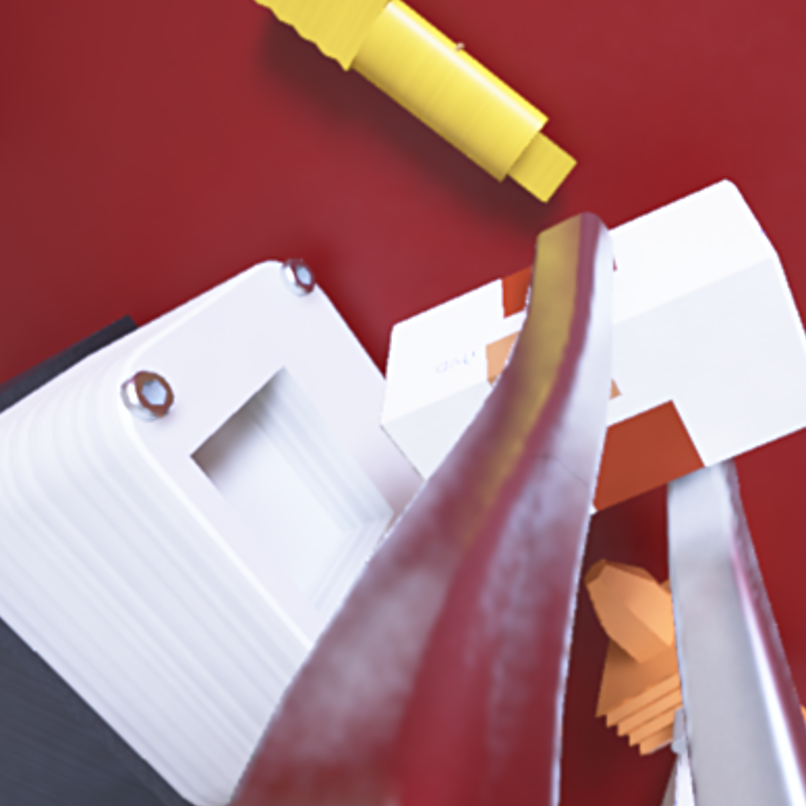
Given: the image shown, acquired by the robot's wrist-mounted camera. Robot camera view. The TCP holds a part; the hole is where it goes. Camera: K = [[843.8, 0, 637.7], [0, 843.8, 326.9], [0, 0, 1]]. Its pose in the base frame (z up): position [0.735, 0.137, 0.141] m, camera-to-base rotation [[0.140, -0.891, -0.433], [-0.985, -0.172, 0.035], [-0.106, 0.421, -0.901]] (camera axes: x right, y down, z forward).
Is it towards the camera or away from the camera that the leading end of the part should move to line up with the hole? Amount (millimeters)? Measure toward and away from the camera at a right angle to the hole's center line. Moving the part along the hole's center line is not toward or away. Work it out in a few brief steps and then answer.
Tip at x=435, y=442, hole at x=305, y=487
Gap along the axis ≈ 31.3 mm
Pushed straight in, it lands at x=260, y=517
Its miss has a component of 52.8 px towards the camera
Scale that way ≈ 4.86 px/mm
Offset = 52.8 / 4.86 = 10.9 mm
So: 10.9 mm away
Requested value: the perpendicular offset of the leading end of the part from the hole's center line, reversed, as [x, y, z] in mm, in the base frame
[-2.1, -1.6, -10.6]
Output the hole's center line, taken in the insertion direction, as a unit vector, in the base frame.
[-0.59, 0.81, 0.00]
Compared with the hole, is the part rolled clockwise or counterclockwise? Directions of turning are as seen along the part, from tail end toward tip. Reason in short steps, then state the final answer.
Across its tip, its midline runs from x=386, y=377 to x=479, y=499
Matched to the hole, that would run from x=390, y=365 to x=478, y=514
So it's rolled about 15° counterclockwise
So: Counterclockwise
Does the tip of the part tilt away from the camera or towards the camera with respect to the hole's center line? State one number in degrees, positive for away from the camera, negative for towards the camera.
-12
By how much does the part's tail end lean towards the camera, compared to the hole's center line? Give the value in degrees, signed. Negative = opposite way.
-12
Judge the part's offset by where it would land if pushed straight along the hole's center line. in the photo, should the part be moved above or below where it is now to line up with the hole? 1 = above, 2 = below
1
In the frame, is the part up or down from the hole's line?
It's down from the line in the frame.
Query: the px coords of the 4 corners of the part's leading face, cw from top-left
x=392, y=335, x=479, y=454, x=480, y=551, x=379, y=426
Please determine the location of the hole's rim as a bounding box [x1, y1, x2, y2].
[188, 365, 394, 623]
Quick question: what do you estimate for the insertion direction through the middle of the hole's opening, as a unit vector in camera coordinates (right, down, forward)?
[-0.88, 0.39, 0.28]
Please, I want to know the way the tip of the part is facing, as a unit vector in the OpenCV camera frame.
[-0.92, 0.39, 0.08]
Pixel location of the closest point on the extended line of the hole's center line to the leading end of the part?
x=469, y=416
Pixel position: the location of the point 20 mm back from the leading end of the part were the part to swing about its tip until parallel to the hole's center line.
x=563, y=387
